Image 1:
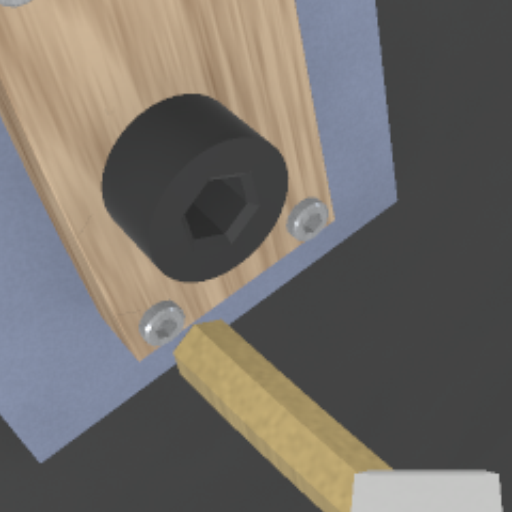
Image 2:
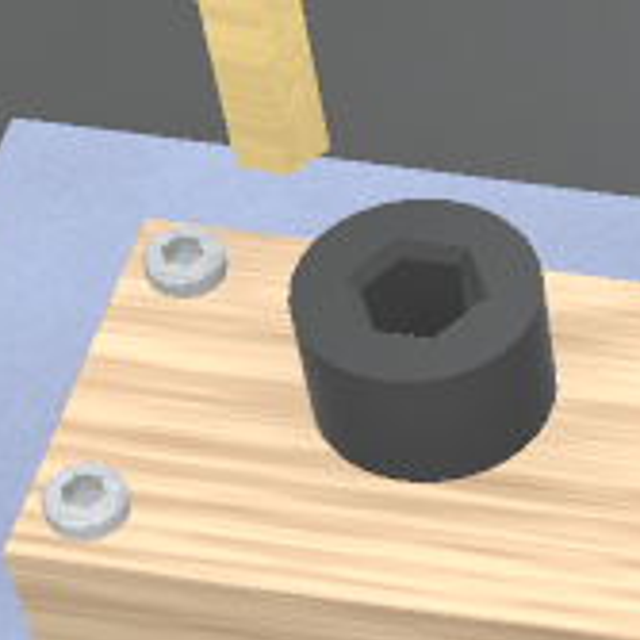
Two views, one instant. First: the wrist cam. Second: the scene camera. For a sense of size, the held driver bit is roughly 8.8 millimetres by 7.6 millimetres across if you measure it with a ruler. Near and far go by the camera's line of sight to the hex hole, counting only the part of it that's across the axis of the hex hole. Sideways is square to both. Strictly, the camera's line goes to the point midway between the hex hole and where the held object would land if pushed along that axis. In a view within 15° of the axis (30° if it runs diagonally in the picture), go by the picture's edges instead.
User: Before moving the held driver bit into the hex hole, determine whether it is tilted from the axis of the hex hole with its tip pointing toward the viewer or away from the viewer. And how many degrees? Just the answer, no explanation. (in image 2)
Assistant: 3° away
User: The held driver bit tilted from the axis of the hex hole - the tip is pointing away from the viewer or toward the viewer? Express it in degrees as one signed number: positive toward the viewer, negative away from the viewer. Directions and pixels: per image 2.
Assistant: -3
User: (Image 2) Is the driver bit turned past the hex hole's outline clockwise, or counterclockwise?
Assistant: clockwise
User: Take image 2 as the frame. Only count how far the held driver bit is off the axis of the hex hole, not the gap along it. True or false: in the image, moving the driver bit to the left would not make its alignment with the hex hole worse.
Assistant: False
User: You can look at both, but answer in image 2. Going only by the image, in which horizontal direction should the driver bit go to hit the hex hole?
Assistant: Rightward
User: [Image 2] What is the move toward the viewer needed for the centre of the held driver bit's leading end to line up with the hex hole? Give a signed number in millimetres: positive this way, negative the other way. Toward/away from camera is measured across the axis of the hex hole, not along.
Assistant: 15
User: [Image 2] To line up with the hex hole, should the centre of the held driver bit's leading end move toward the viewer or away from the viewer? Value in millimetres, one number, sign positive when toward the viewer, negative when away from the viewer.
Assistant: 15
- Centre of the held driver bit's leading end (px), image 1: [198, 344]
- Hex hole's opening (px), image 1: [221, 212]
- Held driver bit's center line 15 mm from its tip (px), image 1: [274, 415]
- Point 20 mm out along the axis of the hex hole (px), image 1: [327, 308]
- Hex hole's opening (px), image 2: [415, 288]
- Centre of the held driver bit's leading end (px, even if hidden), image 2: [279, 142]
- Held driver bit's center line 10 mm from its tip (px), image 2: [259, 48]
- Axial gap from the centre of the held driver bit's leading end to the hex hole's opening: 4 mm
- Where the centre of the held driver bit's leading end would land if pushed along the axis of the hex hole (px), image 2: [287, 178]
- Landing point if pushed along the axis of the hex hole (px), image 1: [181, 326]
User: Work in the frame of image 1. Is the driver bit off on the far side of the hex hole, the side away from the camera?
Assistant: Yes
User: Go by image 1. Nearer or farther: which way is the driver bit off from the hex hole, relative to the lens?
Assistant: Farther
